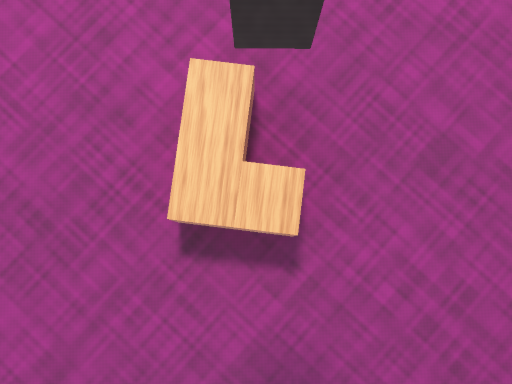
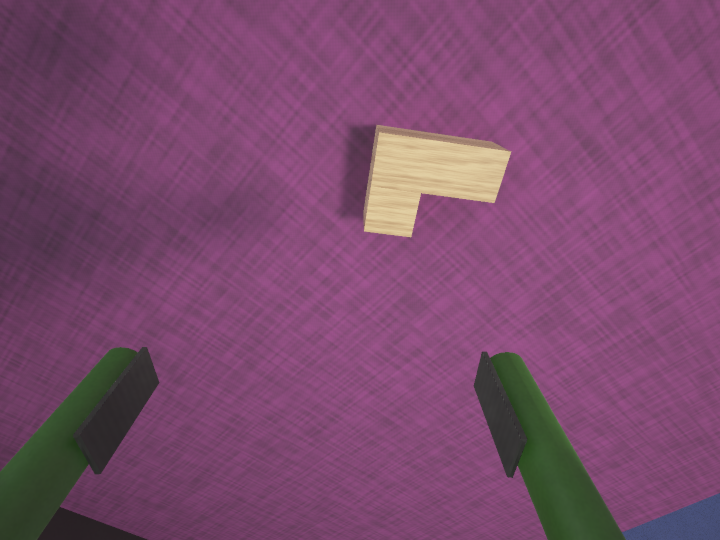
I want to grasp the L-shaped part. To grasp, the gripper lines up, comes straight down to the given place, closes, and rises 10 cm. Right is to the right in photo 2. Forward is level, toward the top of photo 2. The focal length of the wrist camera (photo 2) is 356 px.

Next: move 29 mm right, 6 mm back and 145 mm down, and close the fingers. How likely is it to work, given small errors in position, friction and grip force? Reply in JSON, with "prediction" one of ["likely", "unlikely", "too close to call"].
{"prediction": "likely"}

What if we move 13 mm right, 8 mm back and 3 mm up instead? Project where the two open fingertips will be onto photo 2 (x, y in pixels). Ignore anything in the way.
[205, 394] and [523, 398]

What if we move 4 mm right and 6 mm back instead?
[172, 379] and [486, 383]

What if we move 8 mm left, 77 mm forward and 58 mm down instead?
[153, 41] and [436, 48]

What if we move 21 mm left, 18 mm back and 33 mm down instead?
[155, 337] and [388, 340]

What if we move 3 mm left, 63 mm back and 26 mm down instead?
[221, 432] and [428, 434]

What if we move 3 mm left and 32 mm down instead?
[193, 297] and [442, 301]

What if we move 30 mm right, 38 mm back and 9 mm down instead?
[285, 428] and [538, 431]

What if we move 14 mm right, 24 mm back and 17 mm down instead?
[238, 381] and [491, 384]
